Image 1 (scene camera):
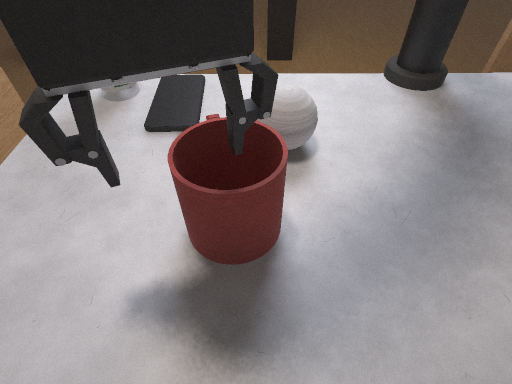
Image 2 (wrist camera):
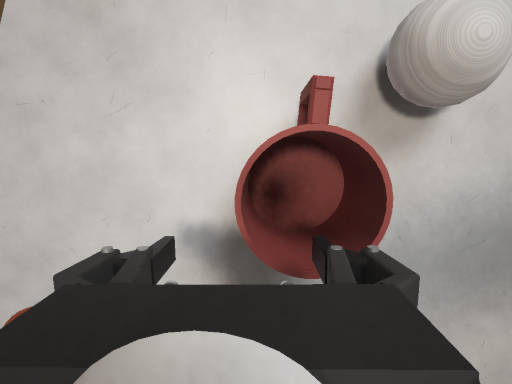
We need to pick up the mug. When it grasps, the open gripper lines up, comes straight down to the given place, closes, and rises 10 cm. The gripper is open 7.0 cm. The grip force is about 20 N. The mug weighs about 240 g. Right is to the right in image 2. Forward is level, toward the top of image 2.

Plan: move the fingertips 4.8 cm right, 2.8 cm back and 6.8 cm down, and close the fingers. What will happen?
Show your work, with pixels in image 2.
Open fingertips: (266, 253) and (359, 253)
Their height above the table: 3.6 cm
Way in: clear.
The fingers overlap it by 5.2 cm from their tips.
They only catch its edge, so the first finger pushes it aside.
Answer: A finger catches its edge, and pushes it aside.
